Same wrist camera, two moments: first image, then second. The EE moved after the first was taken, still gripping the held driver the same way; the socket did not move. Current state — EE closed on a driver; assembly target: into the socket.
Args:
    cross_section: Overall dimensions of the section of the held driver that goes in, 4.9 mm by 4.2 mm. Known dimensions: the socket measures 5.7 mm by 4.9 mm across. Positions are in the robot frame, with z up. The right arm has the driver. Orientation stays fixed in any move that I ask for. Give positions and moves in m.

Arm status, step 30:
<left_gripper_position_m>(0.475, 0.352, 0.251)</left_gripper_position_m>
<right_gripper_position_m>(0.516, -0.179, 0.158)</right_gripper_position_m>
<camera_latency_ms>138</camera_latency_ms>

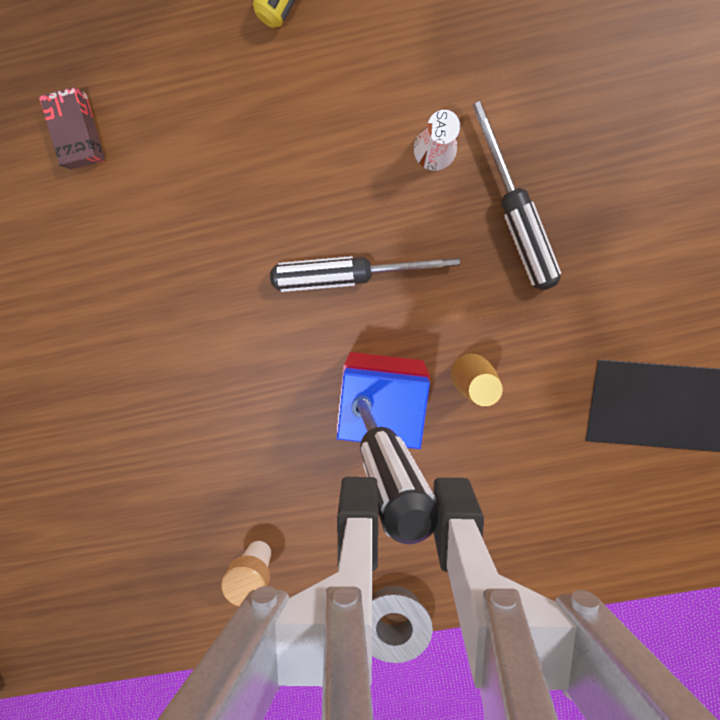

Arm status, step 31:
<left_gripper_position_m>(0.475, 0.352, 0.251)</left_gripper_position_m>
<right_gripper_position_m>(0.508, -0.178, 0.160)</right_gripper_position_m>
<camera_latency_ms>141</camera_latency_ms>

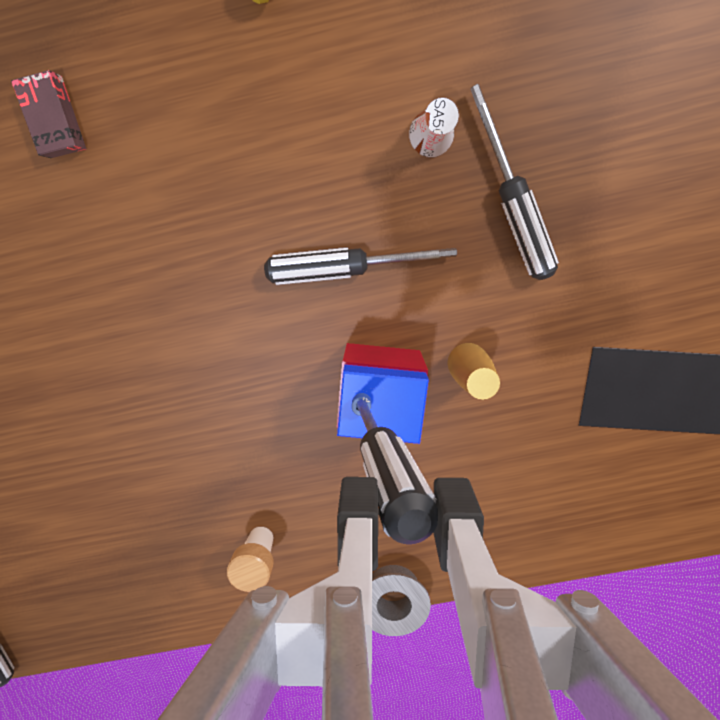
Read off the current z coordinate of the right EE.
0.160 m
